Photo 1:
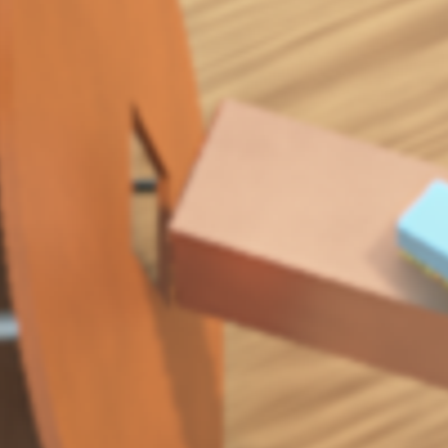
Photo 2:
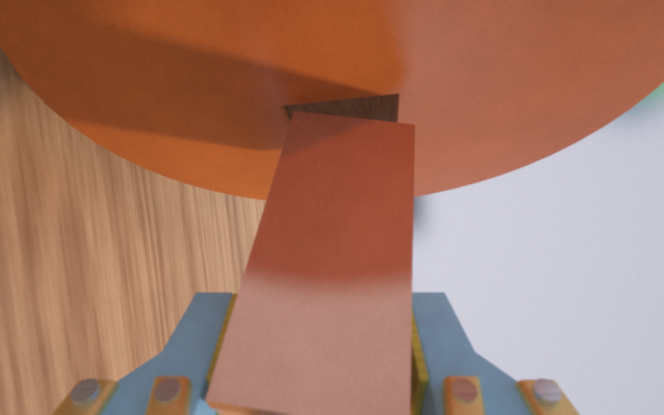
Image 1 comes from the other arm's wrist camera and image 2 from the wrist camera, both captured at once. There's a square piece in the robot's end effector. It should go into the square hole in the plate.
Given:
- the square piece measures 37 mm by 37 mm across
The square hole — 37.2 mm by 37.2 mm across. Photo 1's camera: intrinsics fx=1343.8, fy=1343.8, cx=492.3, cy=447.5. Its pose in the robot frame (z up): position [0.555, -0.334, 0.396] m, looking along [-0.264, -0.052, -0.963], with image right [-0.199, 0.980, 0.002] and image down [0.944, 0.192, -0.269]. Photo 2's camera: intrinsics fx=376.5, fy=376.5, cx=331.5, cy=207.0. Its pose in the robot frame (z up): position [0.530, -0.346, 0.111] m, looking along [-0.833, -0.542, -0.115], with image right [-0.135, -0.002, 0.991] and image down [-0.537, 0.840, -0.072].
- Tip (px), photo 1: x=196, y=204
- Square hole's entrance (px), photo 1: x=152, y=211
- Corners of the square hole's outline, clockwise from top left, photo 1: x=133, y=101, x=170, y=176, x=170, y=312, x=132, y=250
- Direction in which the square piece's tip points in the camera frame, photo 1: [-0.95, -0.29, -0.05]
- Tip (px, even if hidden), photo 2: x=350, y=157
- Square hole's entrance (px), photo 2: x=344, y=129
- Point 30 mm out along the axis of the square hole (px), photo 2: x=348, y=210
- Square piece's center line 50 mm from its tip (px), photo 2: x=329, y=293
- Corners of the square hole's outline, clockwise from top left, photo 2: x=278, y=106, x=399, y=93, x=395, y=148, x=303, y=156
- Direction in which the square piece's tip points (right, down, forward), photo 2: [0.14, -0.80, 0.58]
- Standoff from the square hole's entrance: 10.8 mm
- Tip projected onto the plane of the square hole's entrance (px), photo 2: x=348, y=129
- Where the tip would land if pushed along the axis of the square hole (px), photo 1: x=150, y=207
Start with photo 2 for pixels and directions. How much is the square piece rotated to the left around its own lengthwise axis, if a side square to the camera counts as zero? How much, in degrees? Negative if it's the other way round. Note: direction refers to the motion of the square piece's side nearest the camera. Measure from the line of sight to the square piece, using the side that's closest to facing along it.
3
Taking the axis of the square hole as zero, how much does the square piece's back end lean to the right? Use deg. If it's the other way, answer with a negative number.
-9
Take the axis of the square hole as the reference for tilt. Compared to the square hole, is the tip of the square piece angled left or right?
Right.
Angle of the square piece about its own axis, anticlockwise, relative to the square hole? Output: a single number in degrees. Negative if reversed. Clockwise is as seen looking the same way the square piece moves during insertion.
-8
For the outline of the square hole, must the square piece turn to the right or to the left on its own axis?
Left
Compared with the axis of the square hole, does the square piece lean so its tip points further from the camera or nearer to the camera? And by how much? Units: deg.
Further, 19°
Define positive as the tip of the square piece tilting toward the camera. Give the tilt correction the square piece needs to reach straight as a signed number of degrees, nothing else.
19
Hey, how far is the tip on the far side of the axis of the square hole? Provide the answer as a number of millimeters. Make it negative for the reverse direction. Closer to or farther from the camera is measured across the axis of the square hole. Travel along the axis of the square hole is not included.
0.1
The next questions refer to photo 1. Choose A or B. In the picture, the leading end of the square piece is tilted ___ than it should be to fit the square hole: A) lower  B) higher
B
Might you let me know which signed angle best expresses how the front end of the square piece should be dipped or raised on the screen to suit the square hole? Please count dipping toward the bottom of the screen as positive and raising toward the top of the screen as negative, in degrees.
+21°
